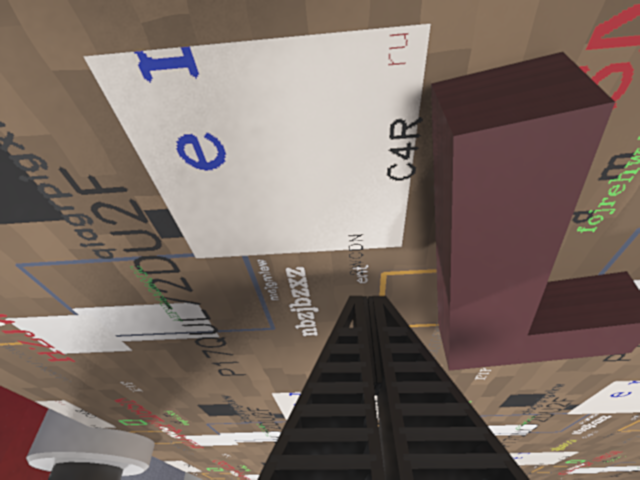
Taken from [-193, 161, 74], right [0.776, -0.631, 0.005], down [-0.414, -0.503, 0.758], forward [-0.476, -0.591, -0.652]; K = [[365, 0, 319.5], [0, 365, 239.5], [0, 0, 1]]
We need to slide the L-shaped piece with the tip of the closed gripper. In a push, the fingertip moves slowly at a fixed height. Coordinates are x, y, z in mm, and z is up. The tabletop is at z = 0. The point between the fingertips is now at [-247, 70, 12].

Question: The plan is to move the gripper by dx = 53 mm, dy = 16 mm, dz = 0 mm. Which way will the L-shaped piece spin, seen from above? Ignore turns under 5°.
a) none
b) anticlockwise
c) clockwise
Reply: c
